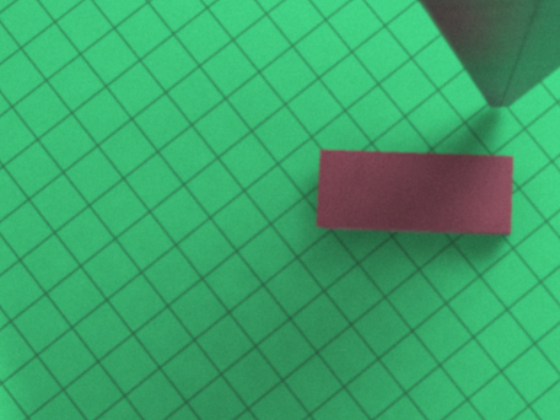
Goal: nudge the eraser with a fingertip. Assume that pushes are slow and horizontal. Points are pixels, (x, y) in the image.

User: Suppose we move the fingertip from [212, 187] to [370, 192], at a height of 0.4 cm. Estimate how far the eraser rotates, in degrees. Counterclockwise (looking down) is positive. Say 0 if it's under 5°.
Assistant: 0
